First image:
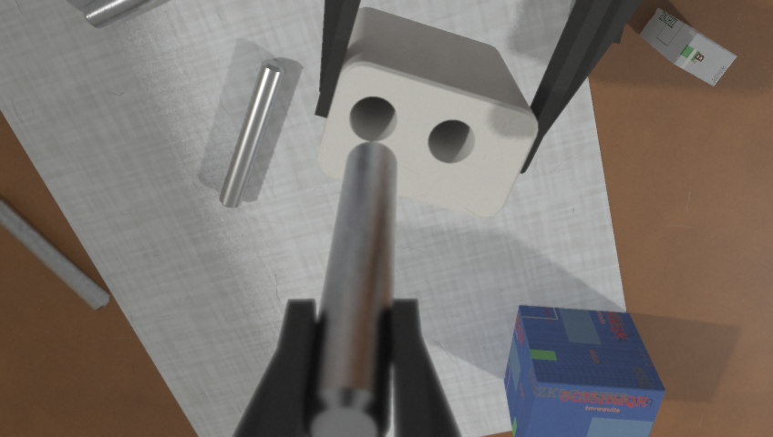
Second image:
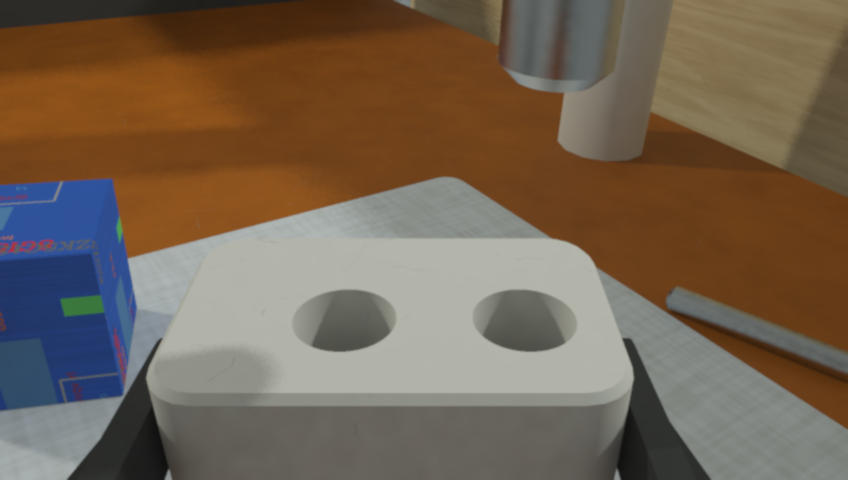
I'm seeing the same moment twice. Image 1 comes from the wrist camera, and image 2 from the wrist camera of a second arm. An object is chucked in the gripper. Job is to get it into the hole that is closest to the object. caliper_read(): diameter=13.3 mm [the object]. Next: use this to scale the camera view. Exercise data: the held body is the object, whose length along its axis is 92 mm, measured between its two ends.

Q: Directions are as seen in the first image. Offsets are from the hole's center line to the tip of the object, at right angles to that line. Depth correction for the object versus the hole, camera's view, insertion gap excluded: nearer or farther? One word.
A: farther
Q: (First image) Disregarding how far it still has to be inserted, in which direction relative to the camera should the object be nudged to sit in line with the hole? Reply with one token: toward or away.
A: away
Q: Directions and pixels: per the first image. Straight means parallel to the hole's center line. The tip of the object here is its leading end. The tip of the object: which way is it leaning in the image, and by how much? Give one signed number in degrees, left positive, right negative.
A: -2.0°
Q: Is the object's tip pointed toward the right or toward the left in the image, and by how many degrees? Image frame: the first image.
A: Toward the right, 2.0°
